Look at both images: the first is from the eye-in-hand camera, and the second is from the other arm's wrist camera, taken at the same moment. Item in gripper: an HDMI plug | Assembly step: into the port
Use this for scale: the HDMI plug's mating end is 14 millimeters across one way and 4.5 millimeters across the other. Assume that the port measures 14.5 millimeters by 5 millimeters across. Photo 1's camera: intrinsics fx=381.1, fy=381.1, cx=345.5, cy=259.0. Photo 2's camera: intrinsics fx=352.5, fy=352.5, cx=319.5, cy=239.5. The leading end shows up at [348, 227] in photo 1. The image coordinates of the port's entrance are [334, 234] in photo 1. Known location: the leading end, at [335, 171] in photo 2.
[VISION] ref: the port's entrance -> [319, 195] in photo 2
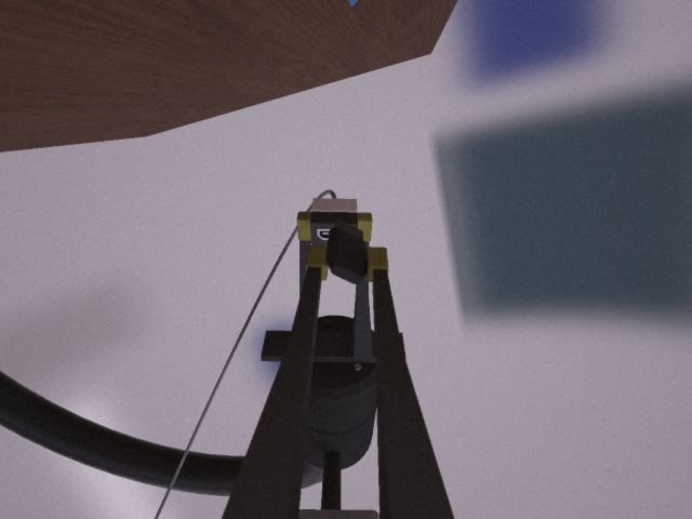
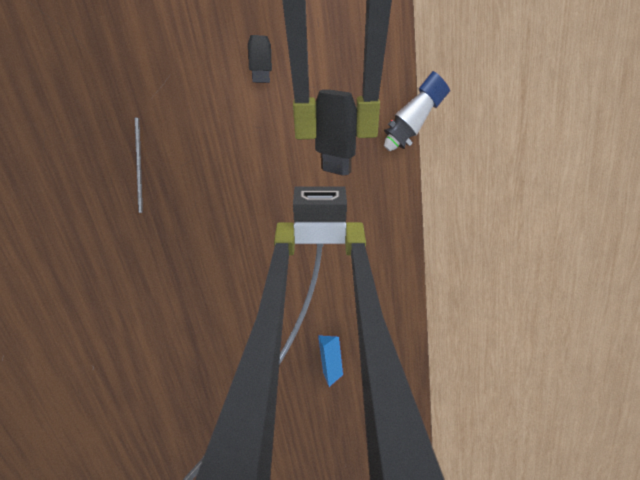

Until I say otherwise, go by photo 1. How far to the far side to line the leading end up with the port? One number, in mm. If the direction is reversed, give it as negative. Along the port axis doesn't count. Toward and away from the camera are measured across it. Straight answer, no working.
9.4
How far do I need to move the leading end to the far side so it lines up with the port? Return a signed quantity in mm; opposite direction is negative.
9.4
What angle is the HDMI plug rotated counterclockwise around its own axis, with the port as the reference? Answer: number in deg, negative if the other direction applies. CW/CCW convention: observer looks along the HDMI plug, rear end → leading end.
-30.2
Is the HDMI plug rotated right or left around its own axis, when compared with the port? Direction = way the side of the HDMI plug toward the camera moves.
Right
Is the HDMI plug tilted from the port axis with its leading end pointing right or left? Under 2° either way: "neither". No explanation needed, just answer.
neither
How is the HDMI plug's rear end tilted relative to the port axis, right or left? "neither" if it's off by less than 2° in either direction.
neither
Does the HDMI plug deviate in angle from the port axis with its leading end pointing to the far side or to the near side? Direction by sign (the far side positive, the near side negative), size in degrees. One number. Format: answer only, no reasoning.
3.1
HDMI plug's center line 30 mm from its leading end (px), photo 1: [346, 268]
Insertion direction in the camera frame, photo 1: [0.00, -0.67, 0.75]
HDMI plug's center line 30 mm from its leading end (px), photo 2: [335, 102]
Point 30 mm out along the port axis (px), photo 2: [319, 130]
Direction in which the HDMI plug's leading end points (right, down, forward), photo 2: [0.02, 0.78, 0.62]
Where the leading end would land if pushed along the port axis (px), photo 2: [334, 183]
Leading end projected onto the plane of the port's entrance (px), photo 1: [347, 219]
